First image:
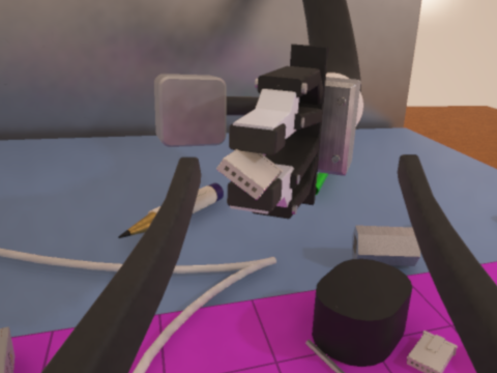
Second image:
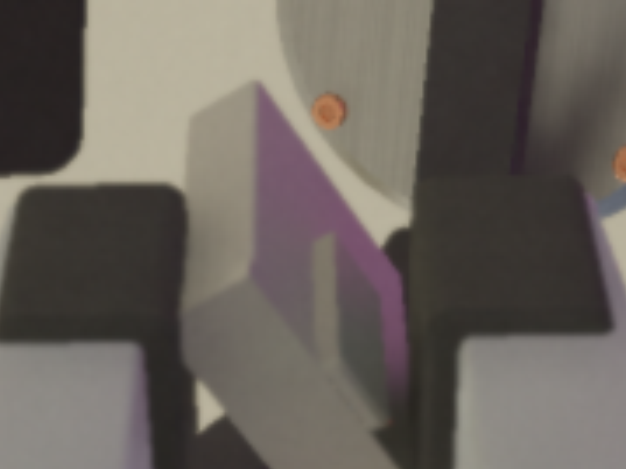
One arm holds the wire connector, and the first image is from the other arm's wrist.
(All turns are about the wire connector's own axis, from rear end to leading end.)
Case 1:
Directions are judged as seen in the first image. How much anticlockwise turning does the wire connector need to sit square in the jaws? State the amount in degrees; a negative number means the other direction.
+32
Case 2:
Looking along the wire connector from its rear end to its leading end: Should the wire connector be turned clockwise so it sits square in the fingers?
Yes
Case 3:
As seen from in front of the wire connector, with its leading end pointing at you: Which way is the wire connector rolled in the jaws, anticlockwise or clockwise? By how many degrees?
Clockwise, 32 degrees
